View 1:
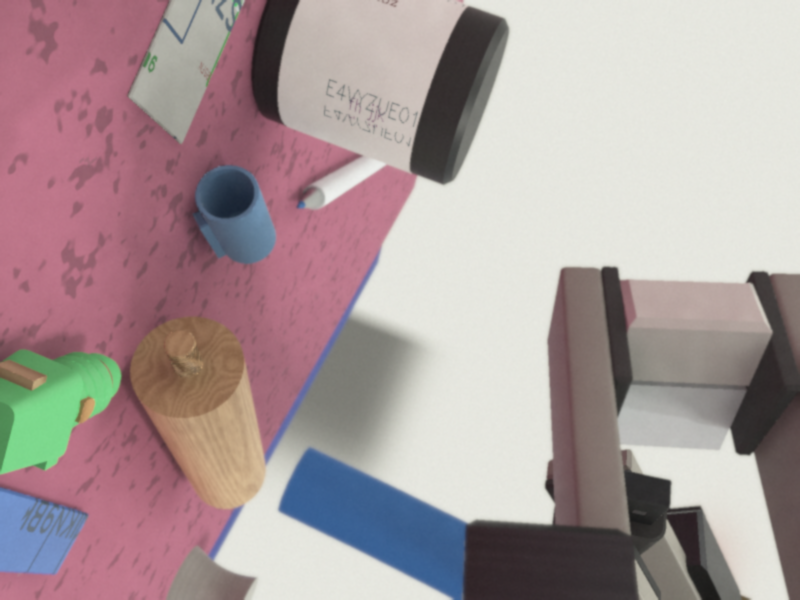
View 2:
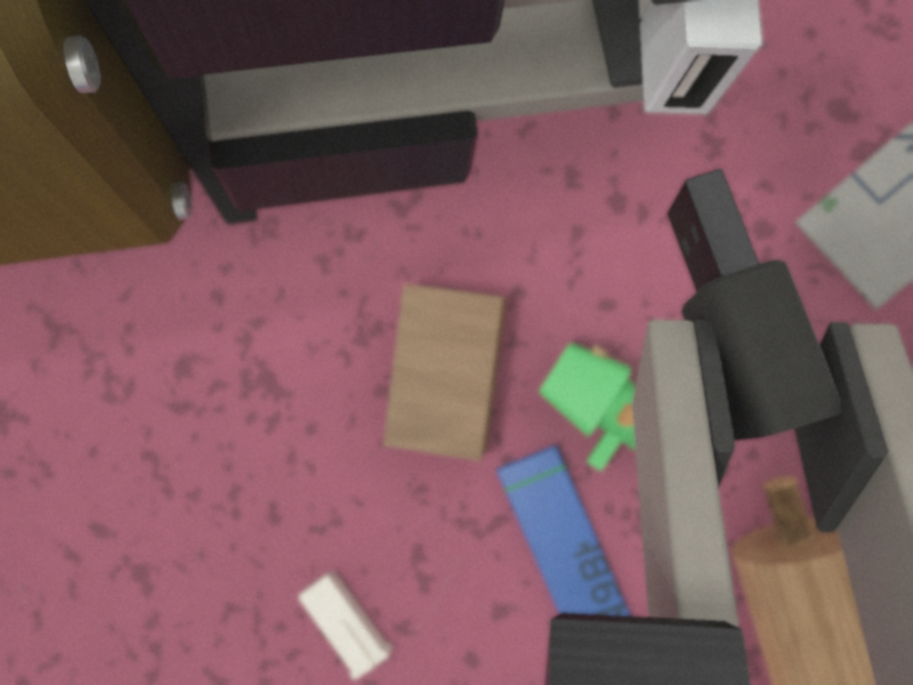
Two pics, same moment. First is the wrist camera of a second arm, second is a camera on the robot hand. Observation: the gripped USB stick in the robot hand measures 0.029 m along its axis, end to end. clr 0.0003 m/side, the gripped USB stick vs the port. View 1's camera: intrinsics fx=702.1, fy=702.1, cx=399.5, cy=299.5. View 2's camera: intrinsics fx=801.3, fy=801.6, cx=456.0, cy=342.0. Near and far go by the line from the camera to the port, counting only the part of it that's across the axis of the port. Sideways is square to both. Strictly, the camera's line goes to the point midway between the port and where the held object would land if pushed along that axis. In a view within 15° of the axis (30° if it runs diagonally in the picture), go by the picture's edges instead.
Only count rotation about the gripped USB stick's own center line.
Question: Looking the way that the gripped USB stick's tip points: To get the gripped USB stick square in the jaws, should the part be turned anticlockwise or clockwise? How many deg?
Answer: 0°
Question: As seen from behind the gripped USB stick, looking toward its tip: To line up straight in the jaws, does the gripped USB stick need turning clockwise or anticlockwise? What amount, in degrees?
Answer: 0°
